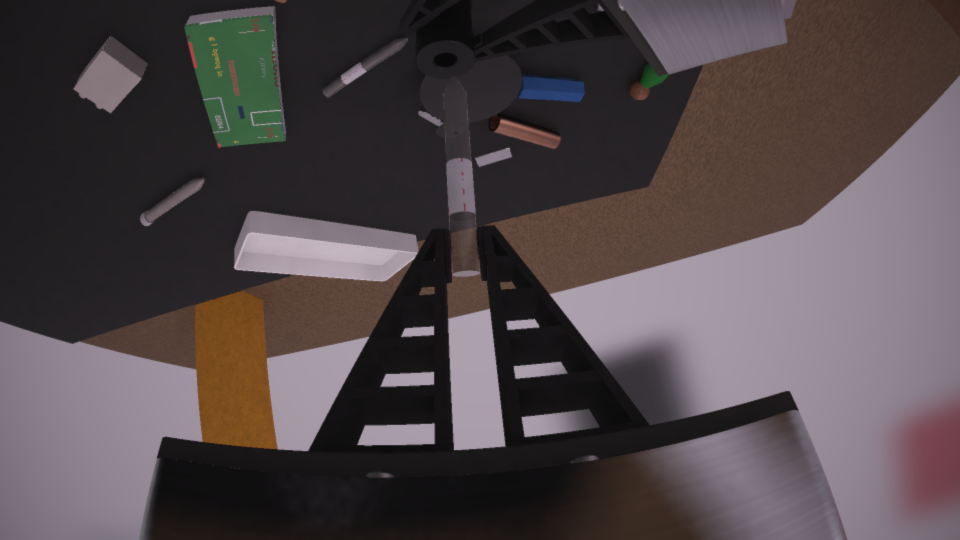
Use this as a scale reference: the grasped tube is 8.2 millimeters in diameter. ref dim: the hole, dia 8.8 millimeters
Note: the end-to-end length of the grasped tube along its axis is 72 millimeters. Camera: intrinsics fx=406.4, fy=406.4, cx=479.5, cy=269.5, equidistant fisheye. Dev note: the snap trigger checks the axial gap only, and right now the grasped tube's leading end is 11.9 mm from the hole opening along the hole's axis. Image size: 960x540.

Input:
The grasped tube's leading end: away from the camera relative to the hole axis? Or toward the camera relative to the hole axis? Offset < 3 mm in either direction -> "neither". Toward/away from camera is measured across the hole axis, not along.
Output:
toward
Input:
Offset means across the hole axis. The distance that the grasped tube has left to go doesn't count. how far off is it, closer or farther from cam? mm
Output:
closer, 4 mm
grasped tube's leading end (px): (453, 78)
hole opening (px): (445, 61)
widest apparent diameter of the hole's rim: 23 px
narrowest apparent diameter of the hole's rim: 15 px
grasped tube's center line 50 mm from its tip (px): (461, 204)
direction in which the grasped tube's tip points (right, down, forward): [-0.07, -0.97, 0.21]
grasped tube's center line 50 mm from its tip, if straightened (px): (461, 204)
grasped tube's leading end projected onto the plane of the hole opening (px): (452, 54)
